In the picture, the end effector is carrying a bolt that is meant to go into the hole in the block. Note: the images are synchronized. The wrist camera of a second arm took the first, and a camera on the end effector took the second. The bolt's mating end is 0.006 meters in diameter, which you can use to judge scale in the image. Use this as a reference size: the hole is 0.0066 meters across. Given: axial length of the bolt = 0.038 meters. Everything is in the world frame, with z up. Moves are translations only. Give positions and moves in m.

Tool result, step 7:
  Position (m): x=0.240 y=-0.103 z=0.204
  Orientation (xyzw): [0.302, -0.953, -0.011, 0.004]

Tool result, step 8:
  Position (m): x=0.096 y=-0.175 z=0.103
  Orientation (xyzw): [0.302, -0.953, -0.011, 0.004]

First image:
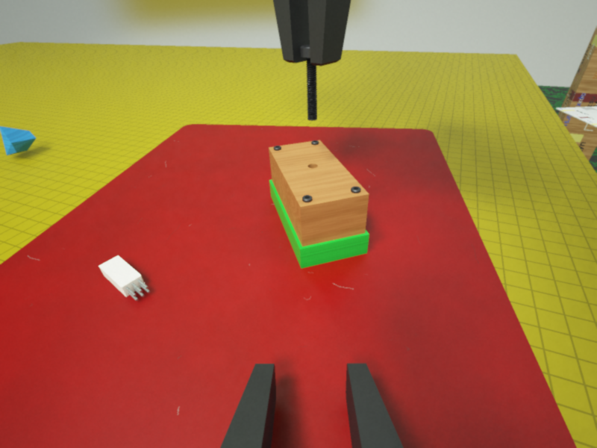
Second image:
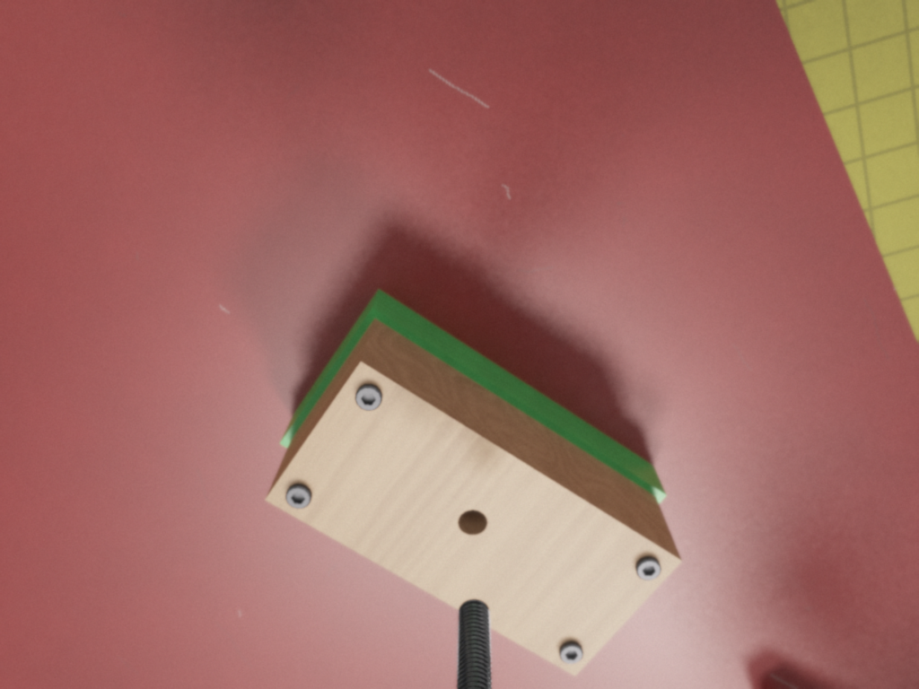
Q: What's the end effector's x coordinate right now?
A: 0.096

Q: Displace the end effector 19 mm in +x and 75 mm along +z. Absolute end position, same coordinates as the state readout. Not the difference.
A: x=0.115 y=-0.175 z=0.178

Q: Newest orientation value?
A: [0.302, -0.953, -0.011, 0.004]
